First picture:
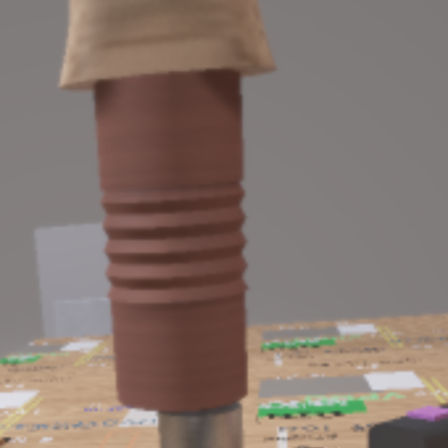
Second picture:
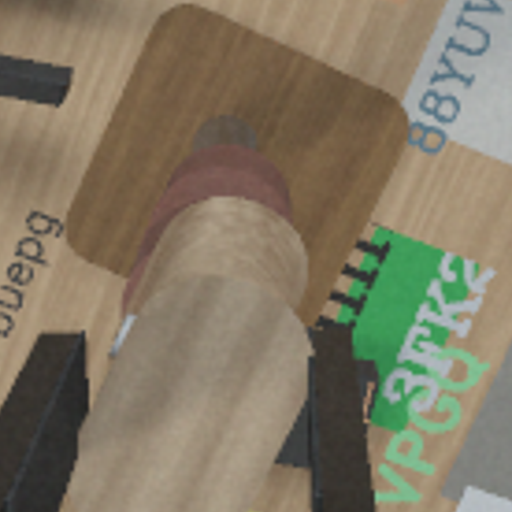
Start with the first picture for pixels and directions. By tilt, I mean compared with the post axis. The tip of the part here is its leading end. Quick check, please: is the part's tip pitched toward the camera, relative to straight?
No

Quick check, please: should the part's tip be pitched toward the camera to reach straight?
Yes

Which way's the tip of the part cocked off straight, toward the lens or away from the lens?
Away

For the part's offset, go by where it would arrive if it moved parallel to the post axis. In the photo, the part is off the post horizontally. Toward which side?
The left side

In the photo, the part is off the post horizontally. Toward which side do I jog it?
The right side

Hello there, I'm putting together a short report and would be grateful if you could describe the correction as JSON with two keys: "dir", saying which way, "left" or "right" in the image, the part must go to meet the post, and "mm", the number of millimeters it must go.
{"dir": "right", "mm": 3}
